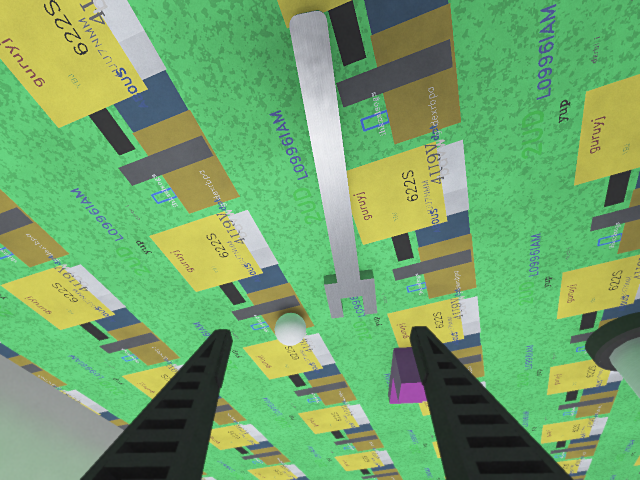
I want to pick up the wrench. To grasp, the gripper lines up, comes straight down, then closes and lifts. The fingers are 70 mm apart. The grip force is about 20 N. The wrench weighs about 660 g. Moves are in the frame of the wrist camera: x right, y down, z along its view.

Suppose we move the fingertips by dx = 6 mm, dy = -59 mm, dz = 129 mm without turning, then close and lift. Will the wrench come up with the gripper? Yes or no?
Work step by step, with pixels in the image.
Open fingertips: (284, 212) and (372, 210)
Their height above the table: 16 mm
Way in: clear.
Between the pads: nothing. They close 3 mm short of it.
Answer: No

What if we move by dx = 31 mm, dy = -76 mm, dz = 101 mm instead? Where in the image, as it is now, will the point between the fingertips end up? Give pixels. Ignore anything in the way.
(364, 184)

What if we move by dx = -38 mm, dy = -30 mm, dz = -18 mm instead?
(208, 258)

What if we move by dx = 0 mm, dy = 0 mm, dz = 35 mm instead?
(320, 313)

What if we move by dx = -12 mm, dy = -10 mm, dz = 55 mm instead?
(298, 287)

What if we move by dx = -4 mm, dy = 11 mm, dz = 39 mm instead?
(313, 332)

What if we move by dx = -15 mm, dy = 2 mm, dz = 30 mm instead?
(290, 320)

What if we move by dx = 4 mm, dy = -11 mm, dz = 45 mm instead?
(328, 288)

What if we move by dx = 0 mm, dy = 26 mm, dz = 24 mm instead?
(320, 373)
